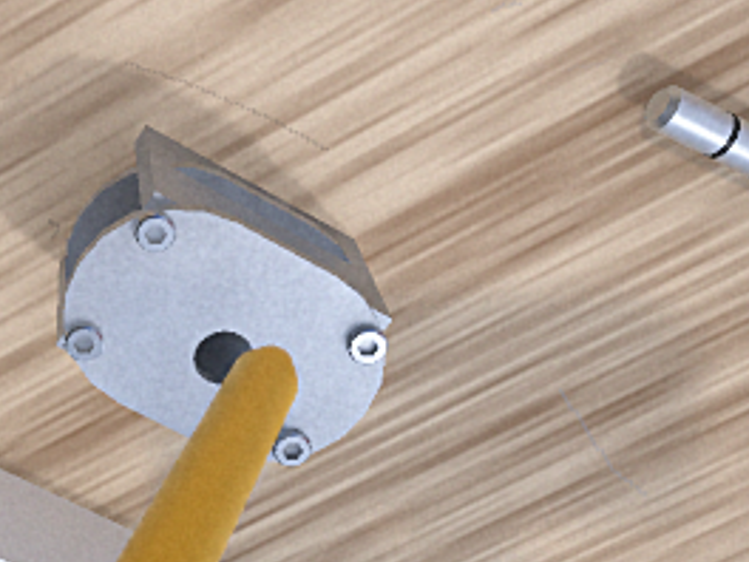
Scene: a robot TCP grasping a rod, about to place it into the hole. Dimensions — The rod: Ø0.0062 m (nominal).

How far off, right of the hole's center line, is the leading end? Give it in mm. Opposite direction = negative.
4.9
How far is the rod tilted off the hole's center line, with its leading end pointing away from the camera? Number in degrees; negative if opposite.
9
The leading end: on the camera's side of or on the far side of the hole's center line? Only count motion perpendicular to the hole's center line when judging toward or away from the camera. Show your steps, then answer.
Leading end at x=273, y=364, hole at x=223, y=358
Gap along the axis ≈ 33.1 mm
Pushed straight in, it lands at x=234, y=221
Its miss has a component of 130.5 px towards the camera
Scale that way ≈ 7.54 px/mm
Offset = 130.5 / 7.54 = 17.3 mm
=> camera's side
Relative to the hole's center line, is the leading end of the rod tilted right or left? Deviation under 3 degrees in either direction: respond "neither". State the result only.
right
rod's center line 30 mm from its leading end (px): x=184, y=531
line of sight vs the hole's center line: 30 degrees
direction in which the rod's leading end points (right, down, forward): [0.35, -0.25, 0.90]
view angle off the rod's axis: 27 degrees
